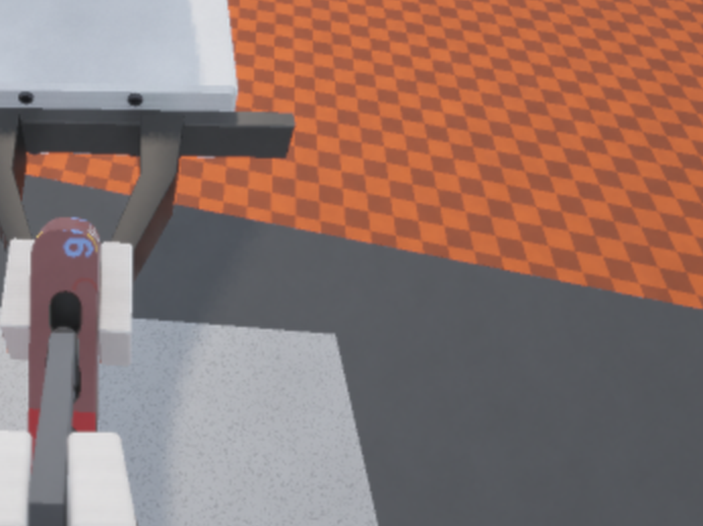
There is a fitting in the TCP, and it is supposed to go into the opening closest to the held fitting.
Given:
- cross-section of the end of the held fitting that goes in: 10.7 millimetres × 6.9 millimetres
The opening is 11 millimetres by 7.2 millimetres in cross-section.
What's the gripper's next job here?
Swing the fitting's back end 4° left and 3° closer to the camera, pivoting on its tip. Move the fitting 1.8 mm left and 4.5 mm closer to the camera. Then guide it straight in.
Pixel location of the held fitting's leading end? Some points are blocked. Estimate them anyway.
(63, 349)
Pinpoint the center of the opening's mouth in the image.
(65, 315)
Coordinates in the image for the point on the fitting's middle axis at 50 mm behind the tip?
(51, 485)
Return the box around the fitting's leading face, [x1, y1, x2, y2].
[49, 327, 78, 370]
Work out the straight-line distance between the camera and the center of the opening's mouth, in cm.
18.1 cm
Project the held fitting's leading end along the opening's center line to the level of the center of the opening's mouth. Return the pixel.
(67, 335)
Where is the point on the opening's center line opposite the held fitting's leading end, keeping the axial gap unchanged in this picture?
(61, 327)
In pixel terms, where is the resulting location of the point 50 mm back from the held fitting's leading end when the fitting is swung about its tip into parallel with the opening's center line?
(34, 462)
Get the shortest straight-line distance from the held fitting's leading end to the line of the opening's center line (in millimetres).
4.8 mm
